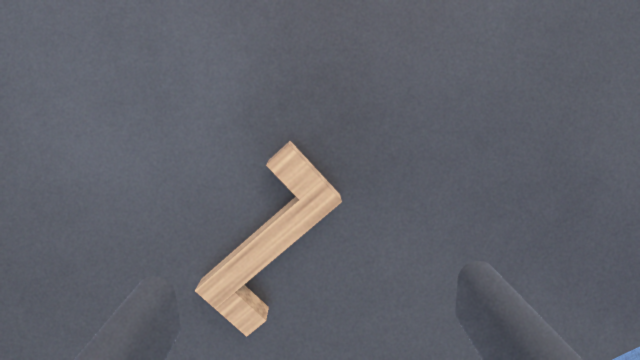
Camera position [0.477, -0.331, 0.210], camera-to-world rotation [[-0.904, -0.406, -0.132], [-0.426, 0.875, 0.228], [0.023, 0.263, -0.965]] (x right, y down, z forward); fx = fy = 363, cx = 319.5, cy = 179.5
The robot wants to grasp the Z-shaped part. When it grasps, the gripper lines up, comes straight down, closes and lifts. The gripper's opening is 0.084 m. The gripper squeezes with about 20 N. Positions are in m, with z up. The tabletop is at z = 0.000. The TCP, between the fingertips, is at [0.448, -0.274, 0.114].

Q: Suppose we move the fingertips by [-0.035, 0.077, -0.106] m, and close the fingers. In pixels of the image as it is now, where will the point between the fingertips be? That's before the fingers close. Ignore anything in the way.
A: [313, 319]

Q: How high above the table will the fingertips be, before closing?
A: 0.008 m

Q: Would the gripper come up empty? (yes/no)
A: yes

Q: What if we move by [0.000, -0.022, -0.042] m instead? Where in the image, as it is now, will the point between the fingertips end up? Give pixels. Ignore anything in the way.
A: [338, 196]

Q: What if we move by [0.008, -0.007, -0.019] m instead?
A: [304, 245]

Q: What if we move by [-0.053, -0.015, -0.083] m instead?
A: [416, 223]

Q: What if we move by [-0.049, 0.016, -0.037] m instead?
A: [404, 321]

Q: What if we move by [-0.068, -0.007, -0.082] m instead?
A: [434, 248]

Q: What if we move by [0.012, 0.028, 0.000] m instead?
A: [247, 358]

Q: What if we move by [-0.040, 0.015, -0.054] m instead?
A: [378, 289]
